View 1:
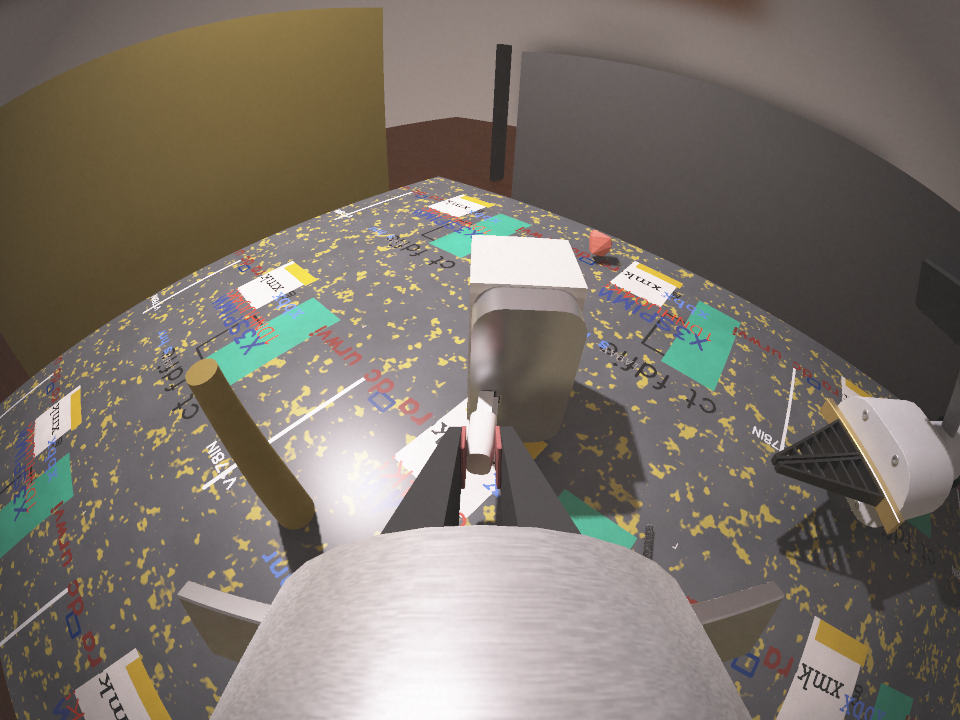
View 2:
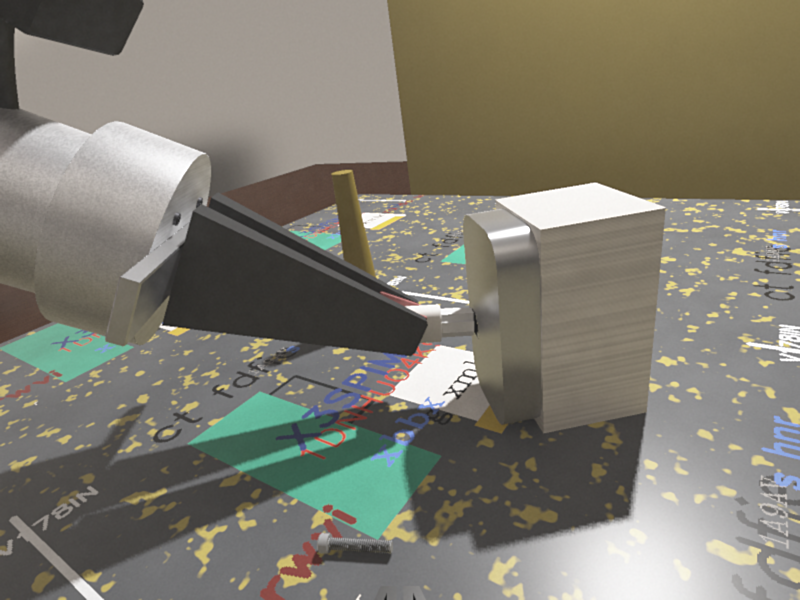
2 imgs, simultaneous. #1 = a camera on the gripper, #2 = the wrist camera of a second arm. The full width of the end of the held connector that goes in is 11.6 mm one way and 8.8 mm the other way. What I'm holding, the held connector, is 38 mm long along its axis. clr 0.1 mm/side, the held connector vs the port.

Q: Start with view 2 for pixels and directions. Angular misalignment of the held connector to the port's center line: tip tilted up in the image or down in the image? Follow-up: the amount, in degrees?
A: down, 7°
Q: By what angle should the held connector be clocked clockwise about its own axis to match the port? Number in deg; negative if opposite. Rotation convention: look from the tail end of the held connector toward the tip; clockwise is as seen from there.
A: 2
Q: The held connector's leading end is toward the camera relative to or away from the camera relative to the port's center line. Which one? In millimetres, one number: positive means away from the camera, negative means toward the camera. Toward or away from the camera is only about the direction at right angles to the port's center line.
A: 0
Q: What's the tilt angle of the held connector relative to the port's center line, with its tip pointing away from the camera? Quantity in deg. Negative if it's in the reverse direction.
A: -3
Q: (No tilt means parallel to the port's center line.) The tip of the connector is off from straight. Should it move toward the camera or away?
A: away
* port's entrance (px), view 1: (487, 399)
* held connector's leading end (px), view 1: (486, 399)
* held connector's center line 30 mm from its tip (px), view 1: (480, 449)
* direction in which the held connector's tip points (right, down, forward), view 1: [0.10, -0.61, 0.79]
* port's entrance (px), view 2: (474, 323)
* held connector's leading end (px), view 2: (472, 321)
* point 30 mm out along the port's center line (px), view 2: (411, 335)
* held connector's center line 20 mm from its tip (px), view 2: (429, 323)
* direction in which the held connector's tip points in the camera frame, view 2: [1.00, -0.06, 0.02]
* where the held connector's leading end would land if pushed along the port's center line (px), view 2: (474, 320)
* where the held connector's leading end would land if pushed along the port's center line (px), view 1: (486, 398)
